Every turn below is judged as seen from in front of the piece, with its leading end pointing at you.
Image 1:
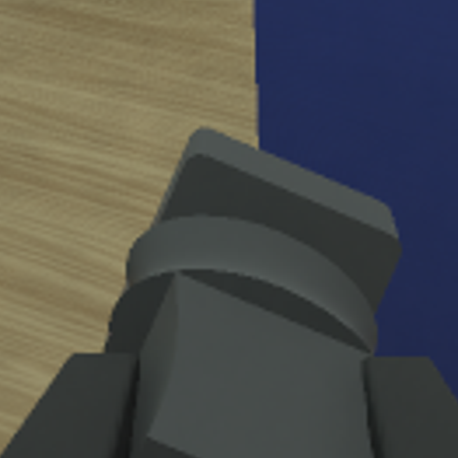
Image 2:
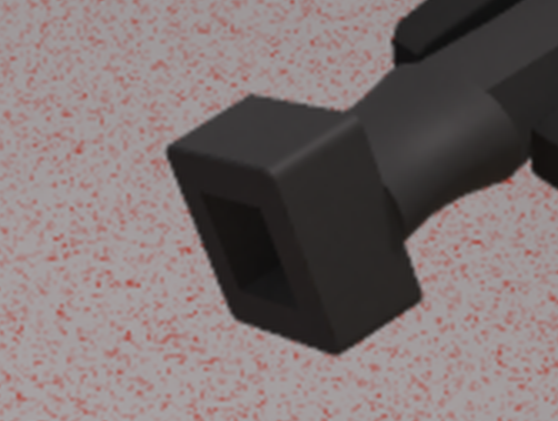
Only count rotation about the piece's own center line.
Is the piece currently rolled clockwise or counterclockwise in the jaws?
Counterclockwise
